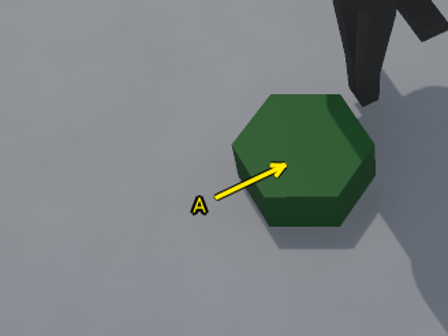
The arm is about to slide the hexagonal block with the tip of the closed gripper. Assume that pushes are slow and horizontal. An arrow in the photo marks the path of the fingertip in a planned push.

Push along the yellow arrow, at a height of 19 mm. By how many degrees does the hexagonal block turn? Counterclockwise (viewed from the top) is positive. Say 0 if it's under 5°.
0

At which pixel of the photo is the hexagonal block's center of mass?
[305, 160]

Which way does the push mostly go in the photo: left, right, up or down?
right
